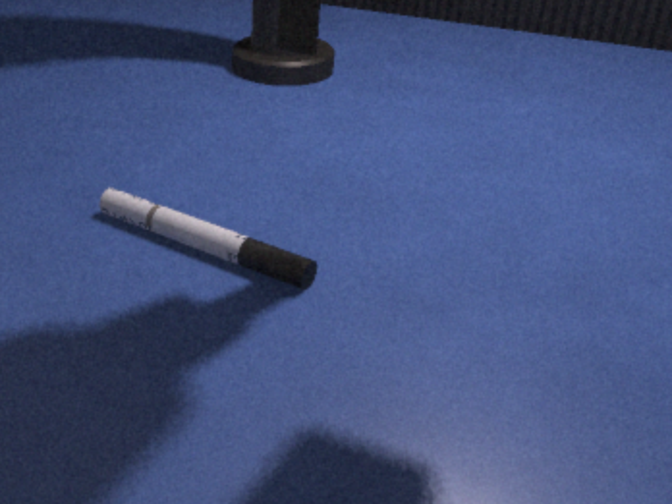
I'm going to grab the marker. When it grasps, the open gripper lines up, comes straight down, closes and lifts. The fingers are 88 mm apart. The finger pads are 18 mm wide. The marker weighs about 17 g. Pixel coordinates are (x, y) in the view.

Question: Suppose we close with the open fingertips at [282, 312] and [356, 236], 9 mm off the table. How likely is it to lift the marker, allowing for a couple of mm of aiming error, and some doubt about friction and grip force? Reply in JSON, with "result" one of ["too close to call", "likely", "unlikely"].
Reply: {"result": "too close to call"}
